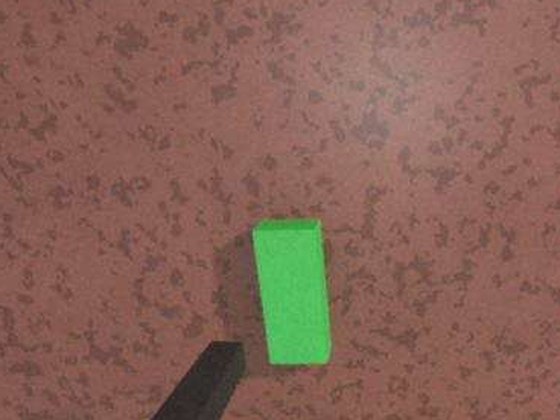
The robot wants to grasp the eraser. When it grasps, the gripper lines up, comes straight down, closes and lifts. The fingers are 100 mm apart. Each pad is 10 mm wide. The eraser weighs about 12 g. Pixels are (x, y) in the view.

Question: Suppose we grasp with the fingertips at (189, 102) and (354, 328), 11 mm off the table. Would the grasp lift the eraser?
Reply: No.
